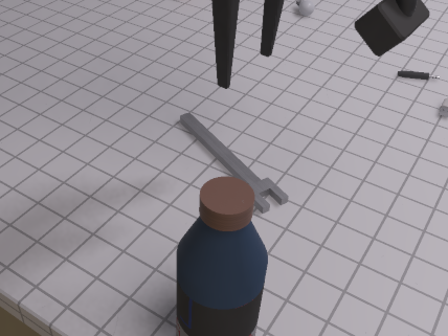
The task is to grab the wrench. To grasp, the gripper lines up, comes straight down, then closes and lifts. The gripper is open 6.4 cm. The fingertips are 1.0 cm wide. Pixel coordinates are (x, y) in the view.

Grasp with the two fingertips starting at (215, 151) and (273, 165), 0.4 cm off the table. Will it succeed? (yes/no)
no
